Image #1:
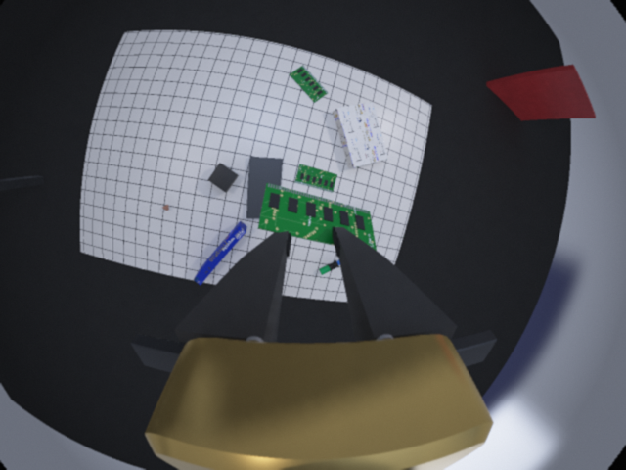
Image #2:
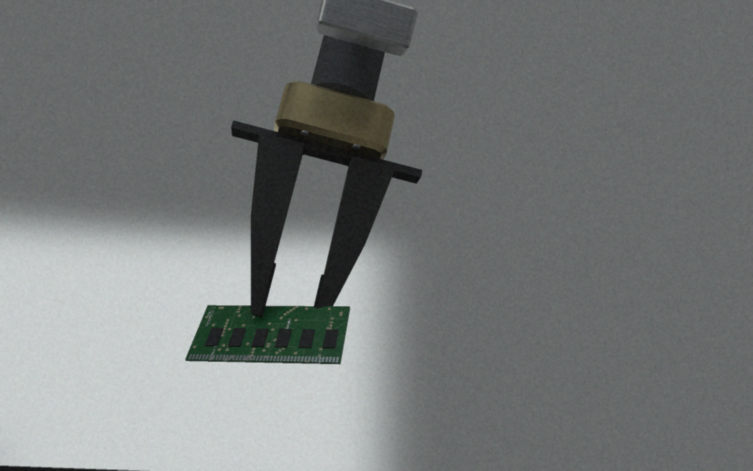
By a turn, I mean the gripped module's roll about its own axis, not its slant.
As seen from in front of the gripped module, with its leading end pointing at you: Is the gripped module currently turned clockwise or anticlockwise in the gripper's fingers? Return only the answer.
anticlockwise
